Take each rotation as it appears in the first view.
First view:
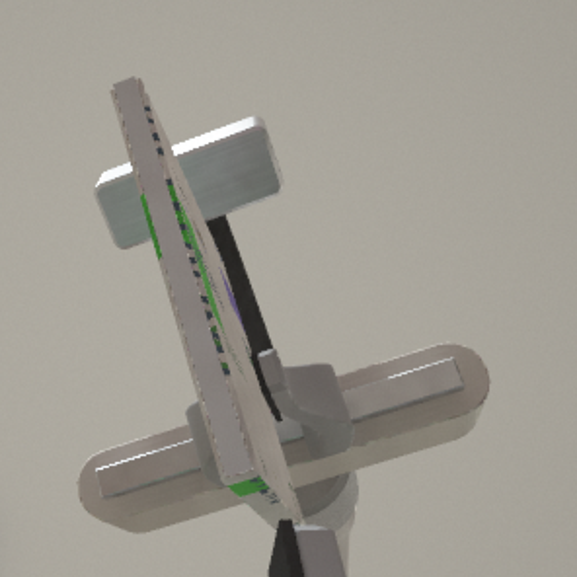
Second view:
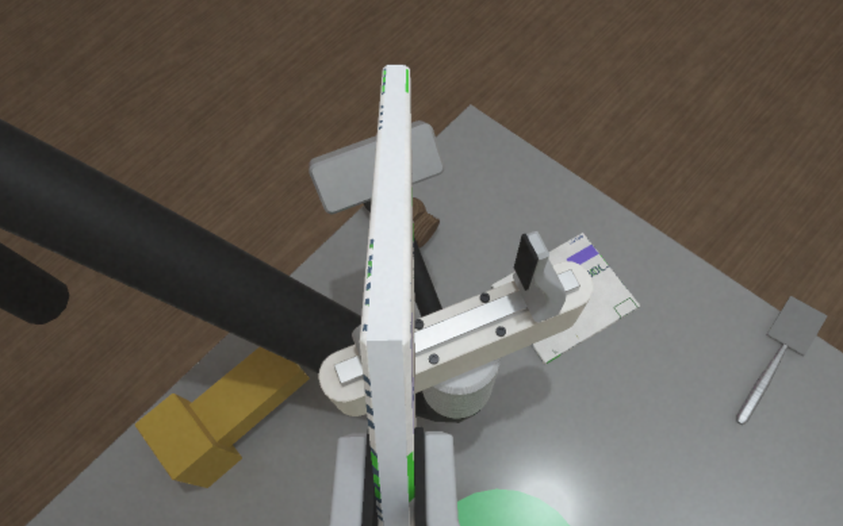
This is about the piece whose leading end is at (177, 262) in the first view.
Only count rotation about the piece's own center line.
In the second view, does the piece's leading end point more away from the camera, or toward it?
Away
